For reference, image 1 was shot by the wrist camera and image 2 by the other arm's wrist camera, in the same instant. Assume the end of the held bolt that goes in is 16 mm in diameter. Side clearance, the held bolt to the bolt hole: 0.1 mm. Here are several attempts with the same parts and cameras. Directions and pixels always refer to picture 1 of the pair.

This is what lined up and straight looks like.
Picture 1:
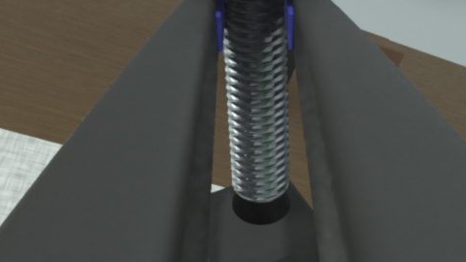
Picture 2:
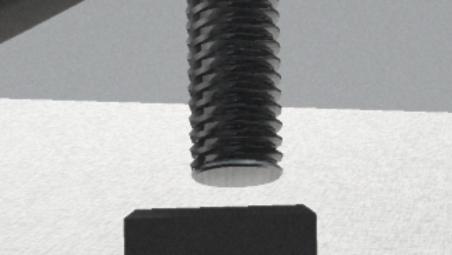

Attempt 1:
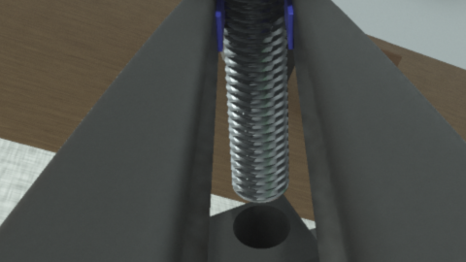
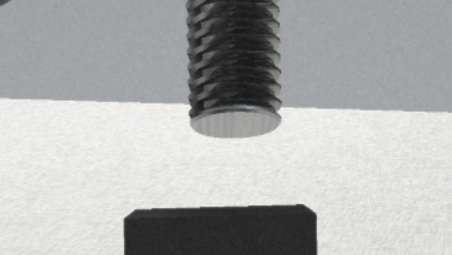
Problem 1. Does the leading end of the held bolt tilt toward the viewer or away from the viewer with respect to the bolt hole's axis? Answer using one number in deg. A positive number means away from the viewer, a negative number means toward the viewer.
0

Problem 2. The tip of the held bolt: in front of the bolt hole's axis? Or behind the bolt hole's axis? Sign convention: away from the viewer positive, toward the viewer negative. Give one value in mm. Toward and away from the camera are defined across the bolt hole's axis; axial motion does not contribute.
0.0

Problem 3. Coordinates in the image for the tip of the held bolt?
(260, 183)

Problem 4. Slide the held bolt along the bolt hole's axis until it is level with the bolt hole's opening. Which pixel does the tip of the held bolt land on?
(261, 226)
